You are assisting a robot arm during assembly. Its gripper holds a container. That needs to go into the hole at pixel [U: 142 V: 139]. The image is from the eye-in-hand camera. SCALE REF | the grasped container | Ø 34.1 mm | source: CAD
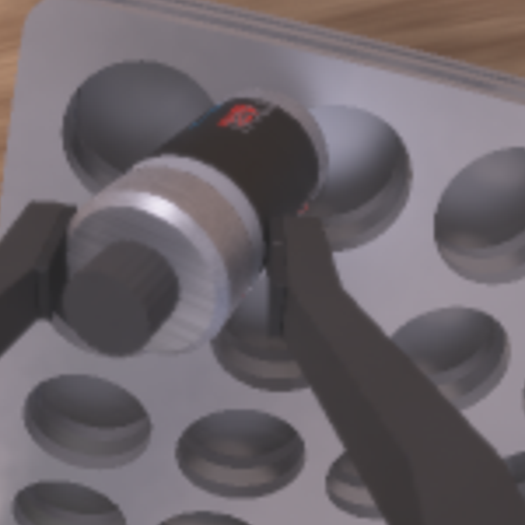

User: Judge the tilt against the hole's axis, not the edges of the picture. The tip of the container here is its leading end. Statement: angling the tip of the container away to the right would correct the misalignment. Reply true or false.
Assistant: false
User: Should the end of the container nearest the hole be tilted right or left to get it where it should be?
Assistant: left
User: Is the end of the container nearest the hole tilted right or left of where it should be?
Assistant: right
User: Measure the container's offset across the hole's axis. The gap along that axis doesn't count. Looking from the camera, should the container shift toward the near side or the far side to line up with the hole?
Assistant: Far side
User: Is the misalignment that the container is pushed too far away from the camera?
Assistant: No
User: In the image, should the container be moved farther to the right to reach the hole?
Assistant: No
